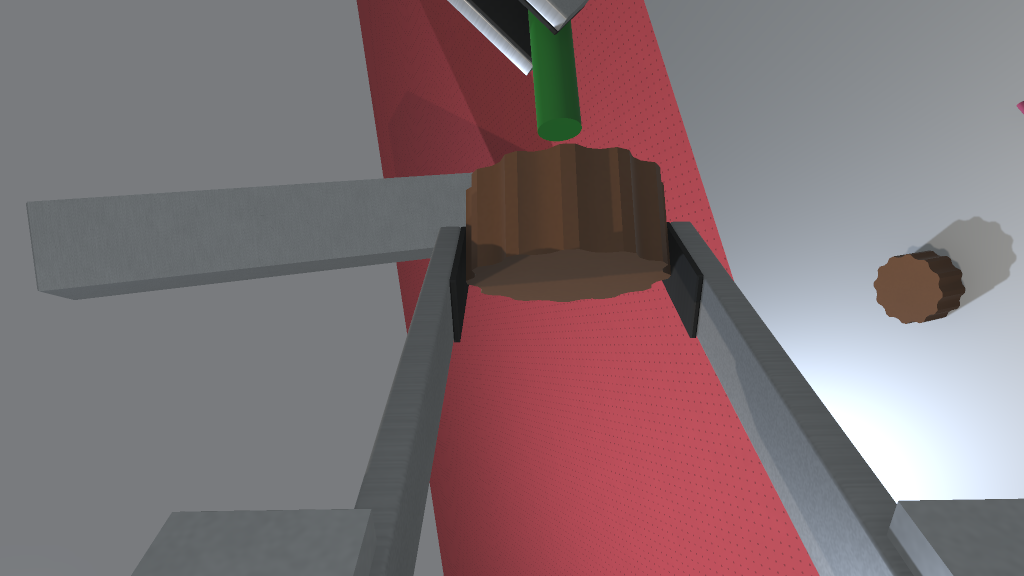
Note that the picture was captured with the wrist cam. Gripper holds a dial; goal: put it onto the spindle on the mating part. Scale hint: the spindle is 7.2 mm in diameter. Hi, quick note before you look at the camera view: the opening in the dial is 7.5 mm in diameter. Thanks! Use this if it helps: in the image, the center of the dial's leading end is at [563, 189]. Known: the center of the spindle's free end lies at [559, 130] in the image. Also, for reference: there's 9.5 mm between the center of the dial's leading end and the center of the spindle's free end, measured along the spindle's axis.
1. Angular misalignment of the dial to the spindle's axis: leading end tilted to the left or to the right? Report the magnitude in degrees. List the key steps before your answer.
Leading end at [563, 189]
10 mm back along its center line: [566, 248]
If it were straight, that would be at [569, 247]
The difference has a component of 3.1 px to the left
At about 6.43 px/mm, that's 3.1 / 6.43 = 0.5 mm
Its back end leans asin(0.5 / 10) = 3° that way, so its leading end points to the right
=> 3 deg right
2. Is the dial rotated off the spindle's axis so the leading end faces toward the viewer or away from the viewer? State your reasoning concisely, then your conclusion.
If it were straight, the dial would be seen about 65° from end-on
It's seen about 67° from end-on
Its back end leans 67 - 65 = 2° away from the viewer, so its leading end points toward the viewer
=> Toward
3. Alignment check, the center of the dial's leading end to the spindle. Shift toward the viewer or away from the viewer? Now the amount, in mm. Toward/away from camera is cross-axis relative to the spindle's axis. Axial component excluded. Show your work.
Leading end at [563, 189], spindle at [559, 130]
Gap along the axis ≈ 9.5 mm
Pushed straight on, it lands at [559, 136]
Its miss has a component of 6.4 px away from the viewer
Scale that way ≈ 3.16 px/mm
Offset = 6.4 / 3.16 = 2.0 mm
=> 2.0 mm toward
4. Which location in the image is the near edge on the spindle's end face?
[558, 118]
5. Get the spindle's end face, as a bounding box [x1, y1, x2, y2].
[537, 118, 581, 141]
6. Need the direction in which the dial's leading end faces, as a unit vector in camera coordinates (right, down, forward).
[-0.02, -0.97, 0.24]
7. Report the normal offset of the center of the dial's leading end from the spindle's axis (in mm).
2.0
